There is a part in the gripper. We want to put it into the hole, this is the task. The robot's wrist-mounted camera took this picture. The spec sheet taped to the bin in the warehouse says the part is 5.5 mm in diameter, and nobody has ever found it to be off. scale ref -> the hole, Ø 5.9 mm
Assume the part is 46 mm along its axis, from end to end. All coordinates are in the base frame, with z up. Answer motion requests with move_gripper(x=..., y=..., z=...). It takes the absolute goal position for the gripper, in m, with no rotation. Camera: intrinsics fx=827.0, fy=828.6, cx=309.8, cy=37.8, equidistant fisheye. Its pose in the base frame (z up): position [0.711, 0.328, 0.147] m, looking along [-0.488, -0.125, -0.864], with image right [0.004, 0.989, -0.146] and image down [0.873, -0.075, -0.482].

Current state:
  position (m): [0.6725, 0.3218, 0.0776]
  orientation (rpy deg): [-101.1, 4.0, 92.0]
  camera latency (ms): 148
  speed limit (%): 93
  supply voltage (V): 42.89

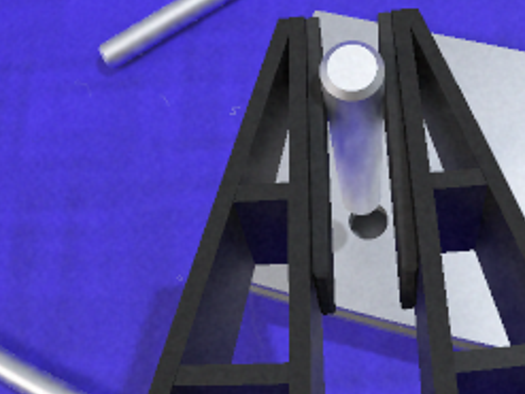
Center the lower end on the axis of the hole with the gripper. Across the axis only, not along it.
move_gripper(x=0.6725, y=0.3219, z=0.0776)
